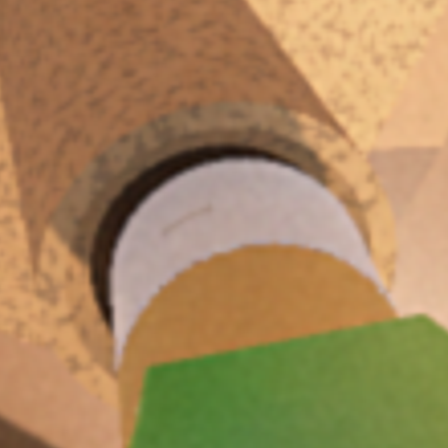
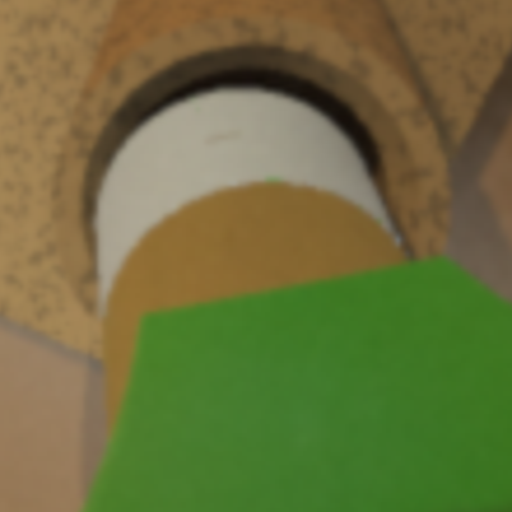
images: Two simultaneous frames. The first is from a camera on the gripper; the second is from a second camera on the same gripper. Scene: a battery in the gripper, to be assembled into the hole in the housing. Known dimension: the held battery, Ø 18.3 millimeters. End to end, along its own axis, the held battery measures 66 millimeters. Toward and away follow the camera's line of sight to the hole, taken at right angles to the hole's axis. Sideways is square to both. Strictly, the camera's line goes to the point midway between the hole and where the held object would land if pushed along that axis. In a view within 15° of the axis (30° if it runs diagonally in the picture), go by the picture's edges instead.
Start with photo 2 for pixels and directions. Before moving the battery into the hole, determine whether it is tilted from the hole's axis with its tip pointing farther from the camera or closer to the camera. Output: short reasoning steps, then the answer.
If it were straight, the battery would be seen about 19° from end-on
It's seen about 24° from end-on
Its tail end leans 24 - 19 = 5° farther from the camera, so its tip points closer to the camera
Answer: Closer
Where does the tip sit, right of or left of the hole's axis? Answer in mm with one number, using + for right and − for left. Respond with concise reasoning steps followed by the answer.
Tip at [235, 220], hole at [251, 212]
Gap along the axis ≈ 1.2 mm
Pushed straight in, it lands at [235, 214]
Its miss has a component of 15.9 px left
Scale that way ≈ 15.05 px/mm
Offset = 15.9 / 15.05 = 1.1 mm
Answer: -1.1
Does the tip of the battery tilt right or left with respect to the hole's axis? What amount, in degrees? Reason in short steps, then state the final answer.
Tip at [235, 220]
10 mm back along its center line: [251, 286]
If it were straight, that would be at [234, 274]
The difference has a component of 17.6 px right
At about 16.69 px/mm, that's 17.6 / 16.69 = 1.1 mm
Its tail end leans asin(1.1 / 10) = 6° that way, so its tip points left
Answer: Left, 6°
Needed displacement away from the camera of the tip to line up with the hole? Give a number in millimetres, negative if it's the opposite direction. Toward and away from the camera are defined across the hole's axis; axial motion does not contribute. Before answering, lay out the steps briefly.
Photo 2: tip at [235, 220], hole at [251, 212]
Photo 1: tip at [238, 279], hole at [221, 274]
Let g be the gap along the axis, d the offset away from photo 2's camera, and s the offset to the right in photo 2
s ≈ -1.1 mm
In photo 2 it looks 0.5 mm out along the axis: 0.32 g + 0.95 d + 0.01 s = 0.5
In photo 1 it looks 0.8 mm out along the axis: 0.5 g - 0.81 d - 0.31 s = 0.8
Solving: g = 1.2 mm, d = 0.1 mm
Answer: -0.1
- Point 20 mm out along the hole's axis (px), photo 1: [285, 424]
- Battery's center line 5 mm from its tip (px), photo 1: [246, 307]
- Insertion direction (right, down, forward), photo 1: [-0.11, -0.41, 0.90]
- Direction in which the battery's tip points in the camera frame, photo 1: [0.00, -0.35, 0.94]
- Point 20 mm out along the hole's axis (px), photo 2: [252, 329]
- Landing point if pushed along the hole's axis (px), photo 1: [235, 271]
